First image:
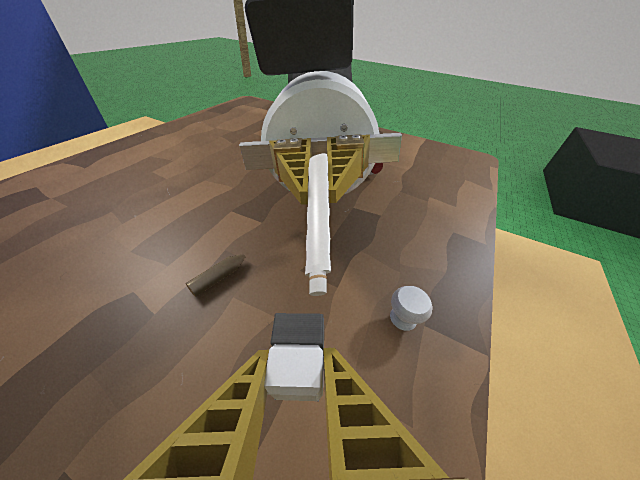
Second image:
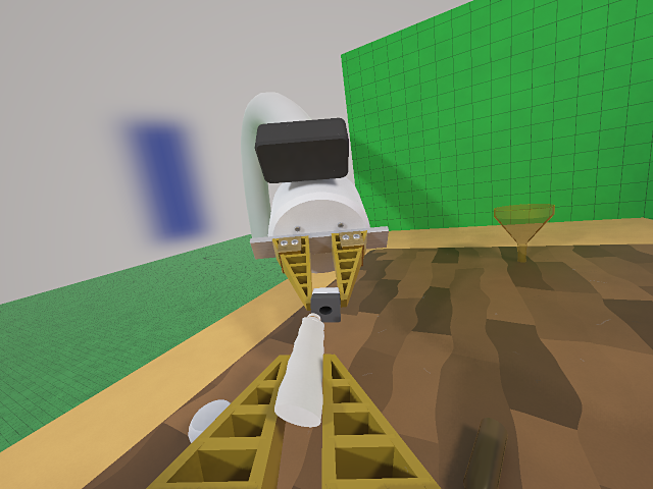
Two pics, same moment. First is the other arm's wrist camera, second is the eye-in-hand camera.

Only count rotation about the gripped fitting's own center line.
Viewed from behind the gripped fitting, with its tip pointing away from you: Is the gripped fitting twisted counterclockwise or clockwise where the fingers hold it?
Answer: Clockwise
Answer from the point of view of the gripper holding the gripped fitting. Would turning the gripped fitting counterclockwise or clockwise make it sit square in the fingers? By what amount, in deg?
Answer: Counterclockwise, 18.3°
